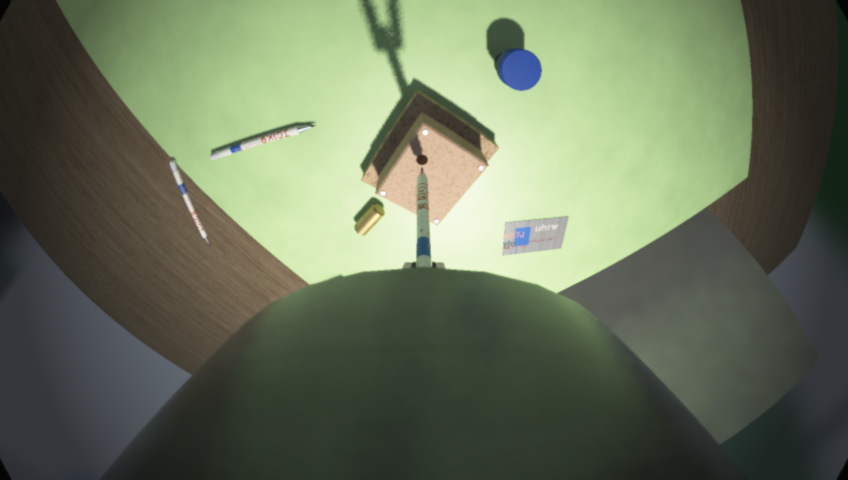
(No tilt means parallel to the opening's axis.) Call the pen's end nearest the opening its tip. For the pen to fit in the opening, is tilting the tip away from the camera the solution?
Yes

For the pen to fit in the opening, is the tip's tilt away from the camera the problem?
No

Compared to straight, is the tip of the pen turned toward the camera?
Yes

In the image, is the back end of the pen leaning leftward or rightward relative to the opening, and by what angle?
Leftward, 2°

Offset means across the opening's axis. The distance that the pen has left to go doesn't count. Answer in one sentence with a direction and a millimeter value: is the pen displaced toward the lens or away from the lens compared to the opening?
It is displaced 4.3 mm away from the lens.

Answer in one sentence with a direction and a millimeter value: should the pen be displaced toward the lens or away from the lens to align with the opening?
It should be displaced 4.3 mm toward the lens.
